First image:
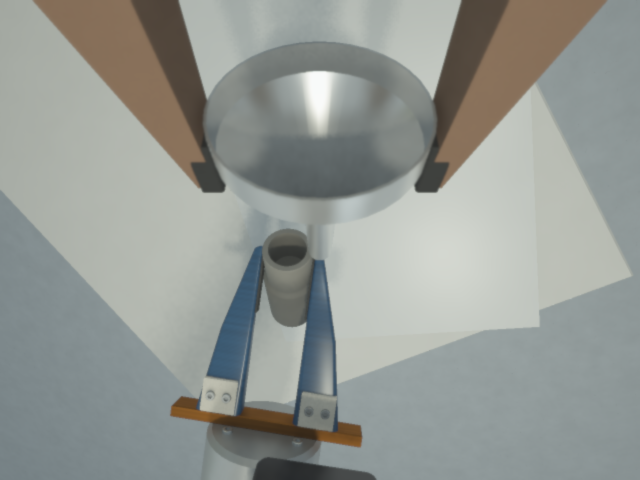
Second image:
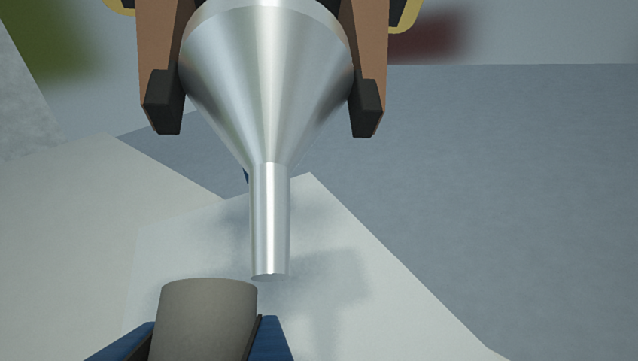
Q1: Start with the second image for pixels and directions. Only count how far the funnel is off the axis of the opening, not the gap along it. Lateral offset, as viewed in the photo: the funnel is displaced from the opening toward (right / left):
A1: Right
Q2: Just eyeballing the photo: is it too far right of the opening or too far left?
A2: It's too far right.
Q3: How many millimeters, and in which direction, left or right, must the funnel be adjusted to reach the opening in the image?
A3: 15.1 mm, left
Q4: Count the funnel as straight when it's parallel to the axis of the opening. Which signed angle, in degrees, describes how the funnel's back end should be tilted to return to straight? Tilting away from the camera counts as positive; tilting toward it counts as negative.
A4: +2°
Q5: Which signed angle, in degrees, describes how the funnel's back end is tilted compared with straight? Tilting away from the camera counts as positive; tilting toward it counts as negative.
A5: -2°
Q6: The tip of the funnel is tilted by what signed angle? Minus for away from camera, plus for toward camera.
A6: -2°
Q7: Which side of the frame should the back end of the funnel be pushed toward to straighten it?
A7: Right
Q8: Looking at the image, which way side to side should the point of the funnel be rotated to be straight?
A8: Left
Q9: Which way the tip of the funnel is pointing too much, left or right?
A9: It points too much to the right.
